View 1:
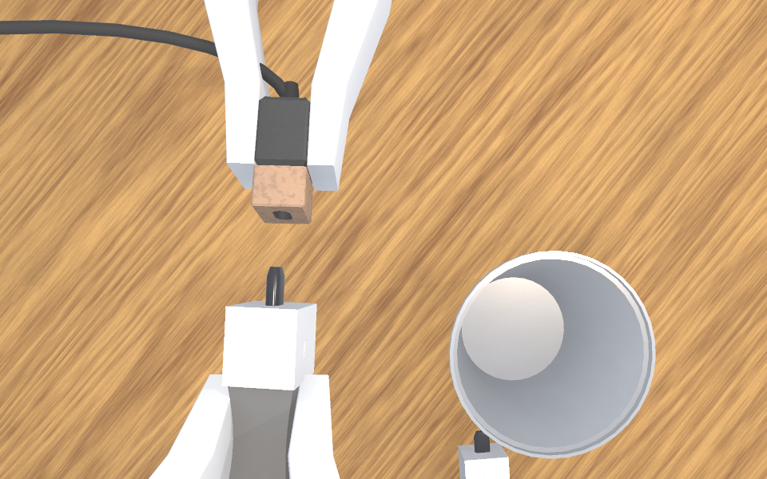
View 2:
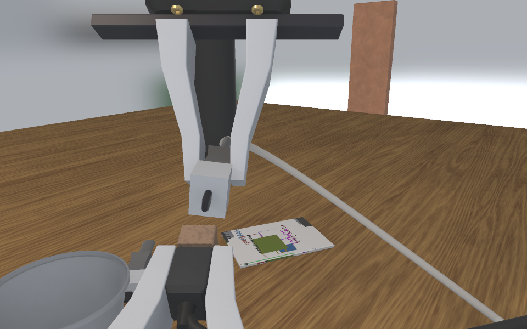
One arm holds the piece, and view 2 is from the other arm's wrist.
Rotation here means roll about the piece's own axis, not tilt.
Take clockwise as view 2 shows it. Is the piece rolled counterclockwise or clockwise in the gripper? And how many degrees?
Clockwise, 7°
